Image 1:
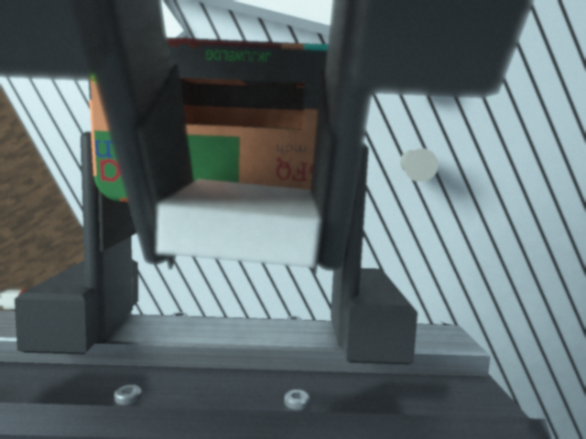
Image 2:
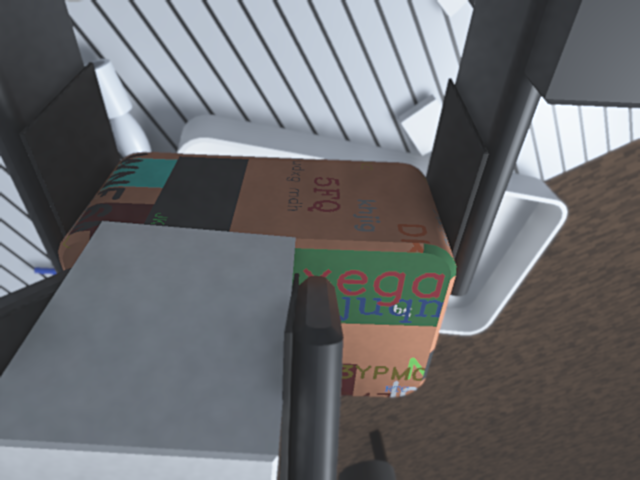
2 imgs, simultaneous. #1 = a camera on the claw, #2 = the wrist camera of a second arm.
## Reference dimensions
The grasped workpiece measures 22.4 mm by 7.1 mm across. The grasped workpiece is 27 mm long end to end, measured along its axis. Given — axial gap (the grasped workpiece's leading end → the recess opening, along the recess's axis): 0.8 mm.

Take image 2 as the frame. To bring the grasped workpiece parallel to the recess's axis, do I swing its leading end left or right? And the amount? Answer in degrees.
0.0 deg

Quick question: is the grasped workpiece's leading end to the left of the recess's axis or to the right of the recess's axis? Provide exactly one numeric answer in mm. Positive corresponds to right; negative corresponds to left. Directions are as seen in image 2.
-7.2

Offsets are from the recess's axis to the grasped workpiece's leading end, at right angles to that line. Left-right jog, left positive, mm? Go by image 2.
-7.2 mm

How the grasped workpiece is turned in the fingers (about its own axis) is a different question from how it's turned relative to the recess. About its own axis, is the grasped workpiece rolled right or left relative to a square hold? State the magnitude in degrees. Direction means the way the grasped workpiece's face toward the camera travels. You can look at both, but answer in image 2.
right, 3.3 deg

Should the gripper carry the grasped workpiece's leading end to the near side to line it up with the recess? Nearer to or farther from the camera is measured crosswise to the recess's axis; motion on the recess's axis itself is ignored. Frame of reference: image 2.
no

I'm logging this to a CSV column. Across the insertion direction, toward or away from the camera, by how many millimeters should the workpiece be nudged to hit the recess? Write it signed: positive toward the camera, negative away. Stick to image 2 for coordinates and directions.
-17.8

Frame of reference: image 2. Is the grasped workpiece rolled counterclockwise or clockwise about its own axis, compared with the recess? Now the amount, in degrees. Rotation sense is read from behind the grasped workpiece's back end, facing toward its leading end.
clockwise, 3.3 deg

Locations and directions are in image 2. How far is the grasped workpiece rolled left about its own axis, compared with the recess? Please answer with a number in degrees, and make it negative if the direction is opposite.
-3.3

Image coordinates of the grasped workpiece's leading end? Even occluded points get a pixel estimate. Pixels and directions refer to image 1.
(253, 201)

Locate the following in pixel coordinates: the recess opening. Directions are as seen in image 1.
(242, 104)

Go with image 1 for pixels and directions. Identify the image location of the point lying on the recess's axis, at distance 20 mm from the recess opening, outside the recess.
(228, 98)

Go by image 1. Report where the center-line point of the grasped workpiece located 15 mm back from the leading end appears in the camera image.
(246, 218)

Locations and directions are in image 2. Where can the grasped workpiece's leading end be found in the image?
(202, 251)

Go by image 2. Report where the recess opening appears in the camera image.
(234, 348)

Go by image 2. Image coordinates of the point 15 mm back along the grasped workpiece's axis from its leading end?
(170, 348)

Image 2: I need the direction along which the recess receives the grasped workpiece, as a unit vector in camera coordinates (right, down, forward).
[0.01, -0.61, 0.79]

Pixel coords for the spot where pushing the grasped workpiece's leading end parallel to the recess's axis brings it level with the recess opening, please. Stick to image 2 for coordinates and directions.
(203, 247)

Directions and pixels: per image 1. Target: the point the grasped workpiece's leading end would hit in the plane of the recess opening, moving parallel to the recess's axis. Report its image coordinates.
(253, 201)

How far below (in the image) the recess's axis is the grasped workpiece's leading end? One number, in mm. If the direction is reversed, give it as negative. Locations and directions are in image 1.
+19.1

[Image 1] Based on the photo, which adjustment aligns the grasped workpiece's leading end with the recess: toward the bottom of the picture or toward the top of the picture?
up
